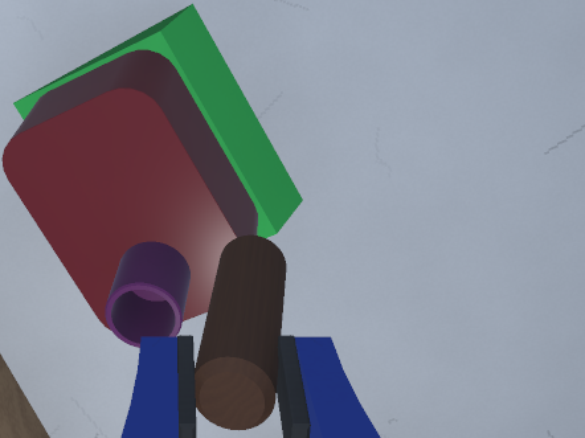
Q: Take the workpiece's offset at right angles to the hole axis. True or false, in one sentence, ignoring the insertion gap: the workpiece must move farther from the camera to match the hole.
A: True, it must move farther from the camera.
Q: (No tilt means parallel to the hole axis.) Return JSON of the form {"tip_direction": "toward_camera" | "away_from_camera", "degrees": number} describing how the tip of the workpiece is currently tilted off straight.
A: {"tip_direction": "away_from_camera", "degrees": 3.4}
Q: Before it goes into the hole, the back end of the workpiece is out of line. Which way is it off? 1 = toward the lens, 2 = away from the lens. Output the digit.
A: 1
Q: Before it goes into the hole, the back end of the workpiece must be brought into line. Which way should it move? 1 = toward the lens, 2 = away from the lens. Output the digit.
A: 2
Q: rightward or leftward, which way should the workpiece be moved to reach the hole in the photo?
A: leftward
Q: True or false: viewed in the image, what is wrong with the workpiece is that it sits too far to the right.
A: True
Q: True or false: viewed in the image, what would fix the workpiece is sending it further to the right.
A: False
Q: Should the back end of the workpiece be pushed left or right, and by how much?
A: Right, 2.7°
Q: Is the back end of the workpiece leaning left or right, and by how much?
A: Left, 2.7°
